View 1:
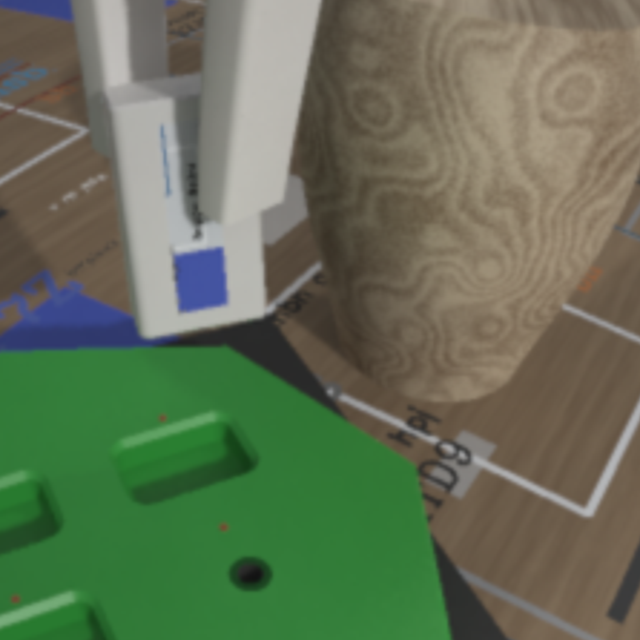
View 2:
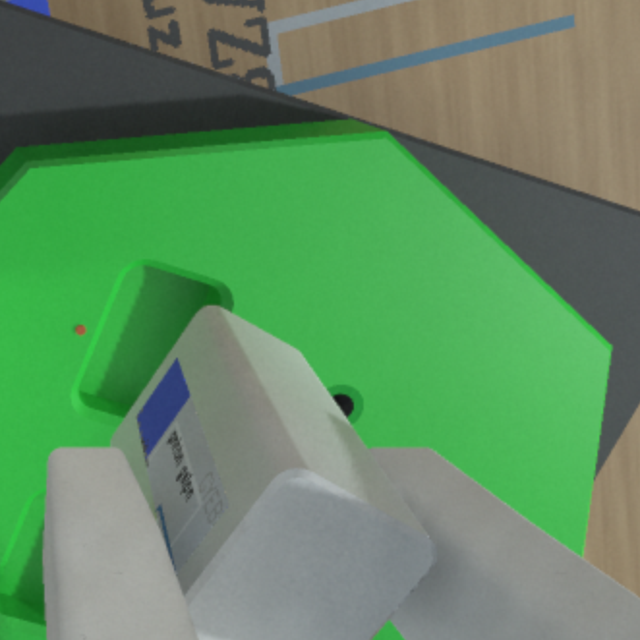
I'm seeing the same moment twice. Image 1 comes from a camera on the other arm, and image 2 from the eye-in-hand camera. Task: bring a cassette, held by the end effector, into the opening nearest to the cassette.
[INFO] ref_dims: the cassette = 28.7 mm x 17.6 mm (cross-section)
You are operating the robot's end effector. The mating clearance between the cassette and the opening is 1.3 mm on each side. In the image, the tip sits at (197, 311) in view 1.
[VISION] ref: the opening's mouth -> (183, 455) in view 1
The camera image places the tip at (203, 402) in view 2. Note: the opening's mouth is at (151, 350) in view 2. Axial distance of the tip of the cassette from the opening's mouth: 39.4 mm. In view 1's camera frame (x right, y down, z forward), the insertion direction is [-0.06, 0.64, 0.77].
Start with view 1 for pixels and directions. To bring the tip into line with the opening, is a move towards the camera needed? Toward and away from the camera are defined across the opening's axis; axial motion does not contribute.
Yes

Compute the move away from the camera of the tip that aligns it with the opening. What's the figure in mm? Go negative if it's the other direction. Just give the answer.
-7.5

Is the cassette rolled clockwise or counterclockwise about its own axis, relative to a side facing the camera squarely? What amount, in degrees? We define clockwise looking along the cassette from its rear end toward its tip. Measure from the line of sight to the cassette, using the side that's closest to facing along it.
Counterclockwise, 9 degrees

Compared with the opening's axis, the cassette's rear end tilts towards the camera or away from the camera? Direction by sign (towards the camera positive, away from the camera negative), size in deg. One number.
-9

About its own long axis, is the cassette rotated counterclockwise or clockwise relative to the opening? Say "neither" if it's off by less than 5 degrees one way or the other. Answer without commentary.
Clockwise

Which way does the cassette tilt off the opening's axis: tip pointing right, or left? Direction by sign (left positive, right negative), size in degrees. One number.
-4

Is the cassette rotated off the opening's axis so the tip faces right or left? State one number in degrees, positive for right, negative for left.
4

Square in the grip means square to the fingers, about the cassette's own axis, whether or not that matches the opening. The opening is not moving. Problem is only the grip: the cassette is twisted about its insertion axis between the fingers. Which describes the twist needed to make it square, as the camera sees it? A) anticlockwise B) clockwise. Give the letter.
A

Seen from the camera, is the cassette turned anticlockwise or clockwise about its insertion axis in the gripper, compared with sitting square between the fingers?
Clockwise
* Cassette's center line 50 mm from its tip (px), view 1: (176, 98)
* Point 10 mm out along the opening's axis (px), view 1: (182, 427)
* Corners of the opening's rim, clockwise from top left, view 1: (111, 447), (224, 412), (257, 464), (138, 503)
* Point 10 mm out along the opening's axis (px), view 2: (165, 372)
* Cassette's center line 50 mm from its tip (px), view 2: (277, 598)
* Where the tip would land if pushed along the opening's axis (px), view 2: (137, 311)
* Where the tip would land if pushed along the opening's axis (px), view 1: (200, 433)

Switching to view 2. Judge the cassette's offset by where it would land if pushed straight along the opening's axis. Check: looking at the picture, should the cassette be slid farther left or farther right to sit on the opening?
Farther right

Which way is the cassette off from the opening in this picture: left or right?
left
